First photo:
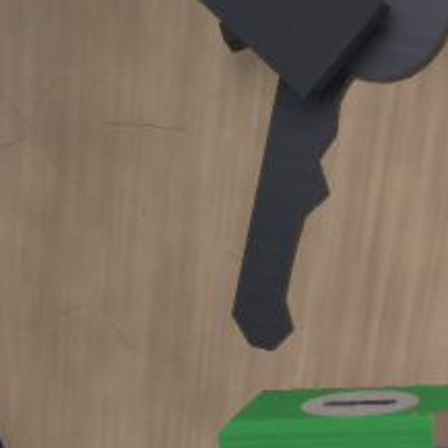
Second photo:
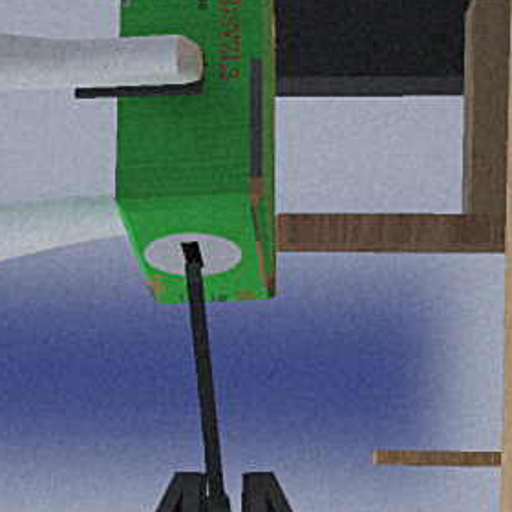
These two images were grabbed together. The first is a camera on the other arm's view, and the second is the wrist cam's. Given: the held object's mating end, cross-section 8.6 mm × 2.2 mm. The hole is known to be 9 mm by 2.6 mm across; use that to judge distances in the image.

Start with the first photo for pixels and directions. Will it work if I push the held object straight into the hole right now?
No. Tilt the held object's tail end 18° left, pivoting on its tip. Twist it 6° counterclockwise, as seen from its tail end. Move the held object 11 mm right and 4 mm closer to the camera. Then guide it straight in.
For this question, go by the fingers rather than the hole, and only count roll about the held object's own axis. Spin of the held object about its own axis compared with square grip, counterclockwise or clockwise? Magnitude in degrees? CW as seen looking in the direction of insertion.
2° clockwise
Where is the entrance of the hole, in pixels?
(360, 403)
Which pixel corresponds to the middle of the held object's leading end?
(262, 347)
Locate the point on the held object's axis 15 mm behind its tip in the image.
(288, 223)
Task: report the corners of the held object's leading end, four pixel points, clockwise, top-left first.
(249, 345), (255, 344), (274, 350), (269, 351)
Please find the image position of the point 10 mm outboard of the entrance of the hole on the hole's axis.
(354, 320)
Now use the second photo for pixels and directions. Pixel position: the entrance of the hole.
(192, 254)
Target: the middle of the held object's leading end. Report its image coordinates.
(192, 264)
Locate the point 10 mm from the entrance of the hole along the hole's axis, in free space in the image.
(191, 318)
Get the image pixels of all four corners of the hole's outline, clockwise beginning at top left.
(180, 242), (197, 241), (204, 267), (187, 268)
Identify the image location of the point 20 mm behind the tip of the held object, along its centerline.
(207, 408)
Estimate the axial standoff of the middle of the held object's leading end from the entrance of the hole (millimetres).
7
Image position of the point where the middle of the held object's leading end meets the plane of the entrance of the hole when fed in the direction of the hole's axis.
(192, 217)
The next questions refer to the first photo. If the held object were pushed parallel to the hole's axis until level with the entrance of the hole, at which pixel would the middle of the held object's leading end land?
(267, 403)
